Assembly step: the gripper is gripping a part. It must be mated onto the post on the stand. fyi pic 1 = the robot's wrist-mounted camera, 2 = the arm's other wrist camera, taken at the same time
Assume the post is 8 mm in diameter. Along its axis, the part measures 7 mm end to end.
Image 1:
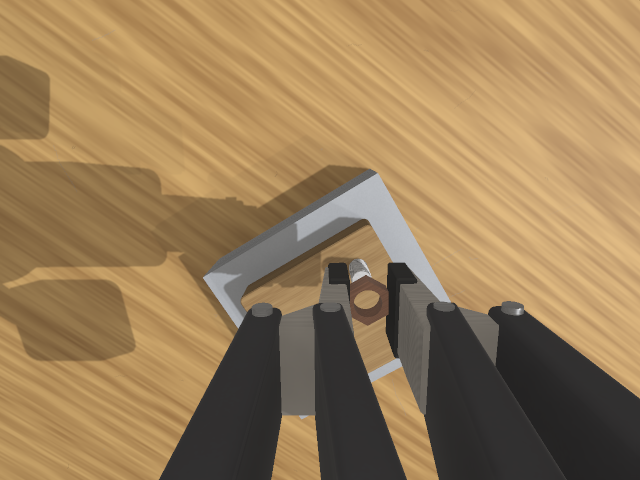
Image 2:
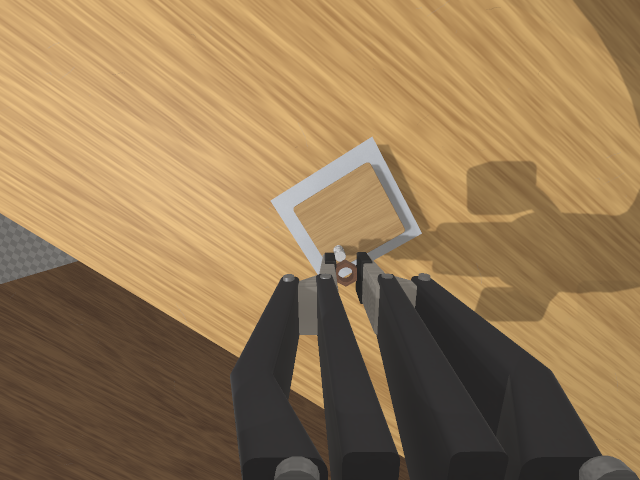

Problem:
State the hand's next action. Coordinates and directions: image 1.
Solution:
Shift the part 2.3 mm away from the viewer. Then slide it straight on.
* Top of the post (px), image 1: [361, 280]
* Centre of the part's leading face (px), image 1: [365, 296]
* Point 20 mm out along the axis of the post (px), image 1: [367, 299]
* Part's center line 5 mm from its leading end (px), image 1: [367, 301]
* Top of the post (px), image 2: [340, 256]
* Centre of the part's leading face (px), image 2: [344, 270]
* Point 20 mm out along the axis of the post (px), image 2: [343, 266]
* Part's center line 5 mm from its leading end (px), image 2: [345, 273]
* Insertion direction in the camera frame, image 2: [0.00, -0.22, 0.98]
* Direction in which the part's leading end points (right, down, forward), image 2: [0.00, -0.22, 0.97]
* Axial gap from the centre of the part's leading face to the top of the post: 22.2 mm
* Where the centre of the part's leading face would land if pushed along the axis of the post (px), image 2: [341, 259]
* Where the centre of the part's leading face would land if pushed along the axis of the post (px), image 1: [359, 275]
